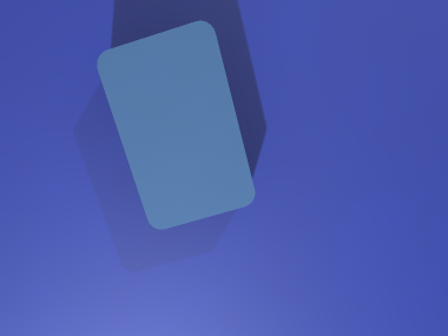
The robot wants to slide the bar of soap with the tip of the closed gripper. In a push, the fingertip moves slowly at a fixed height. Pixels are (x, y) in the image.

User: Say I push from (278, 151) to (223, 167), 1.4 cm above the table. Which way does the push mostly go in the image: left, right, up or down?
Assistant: left

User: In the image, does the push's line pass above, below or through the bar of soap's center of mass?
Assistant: Below it

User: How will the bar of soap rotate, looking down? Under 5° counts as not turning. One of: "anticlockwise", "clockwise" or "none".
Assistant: clockwise
